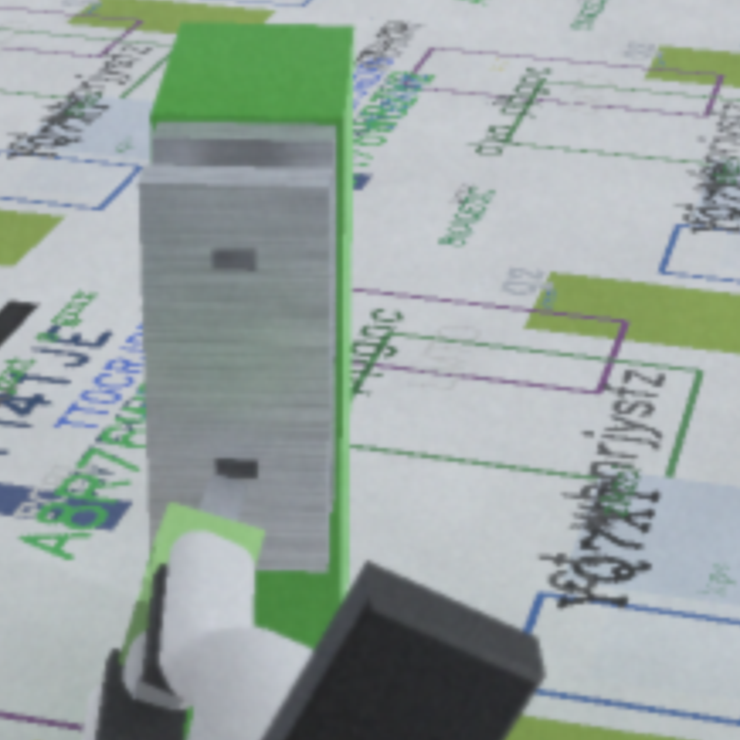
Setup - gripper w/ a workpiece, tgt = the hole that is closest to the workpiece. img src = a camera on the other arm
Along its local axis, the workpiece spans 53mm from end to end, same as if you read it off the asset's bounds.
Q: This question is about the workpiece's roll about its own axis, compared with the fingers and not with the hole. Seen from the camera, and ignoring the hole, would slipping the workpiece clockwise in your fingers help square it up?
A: Yes

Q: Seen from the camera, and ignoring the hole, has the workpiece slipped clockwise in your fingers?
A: No

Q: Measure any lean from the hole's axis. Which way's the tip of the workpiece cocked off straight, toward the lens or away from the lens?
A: Away

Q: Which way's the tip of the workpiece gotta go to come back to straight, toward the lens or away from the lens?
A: Toward

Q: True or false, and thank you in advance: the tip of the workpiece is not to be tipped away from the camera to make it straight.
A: True

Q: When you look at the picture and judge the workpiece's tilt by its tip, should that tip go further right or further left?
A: The tip should go further left.

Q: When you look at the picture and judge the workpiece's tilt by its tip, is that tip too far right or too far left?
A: The tip is too far right.

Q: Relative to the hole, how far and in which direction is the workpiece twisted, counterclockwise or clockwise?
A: It's twisted 15.5° clockwise.

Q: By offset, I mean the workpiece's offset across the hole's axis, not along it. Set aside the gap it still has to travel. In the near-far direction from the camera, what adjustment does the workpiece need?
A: Move it nearer the camera.

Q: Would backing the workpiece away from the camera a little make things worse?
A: Yes

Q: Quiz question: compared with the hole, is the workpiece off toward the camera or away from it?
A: Away from it
